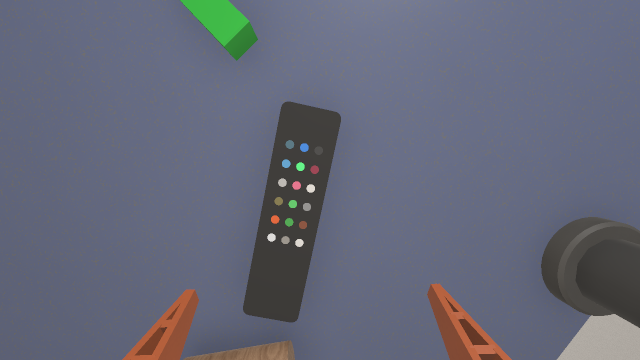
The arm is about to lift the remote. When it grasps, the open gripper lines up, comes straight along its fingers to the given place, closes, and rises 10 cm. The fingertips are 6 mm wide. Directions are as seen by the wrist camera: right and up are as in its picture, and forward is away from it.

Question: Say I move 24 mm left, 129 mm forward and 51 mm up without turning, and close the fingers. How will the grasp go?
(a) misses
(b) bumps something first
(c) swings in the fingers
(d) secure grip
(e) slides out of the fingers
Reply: d

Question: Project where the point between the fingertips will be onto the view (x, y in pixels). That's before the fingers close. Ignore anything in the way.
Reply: (290, 170)

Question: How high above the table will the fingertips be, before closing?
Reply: 7 mm
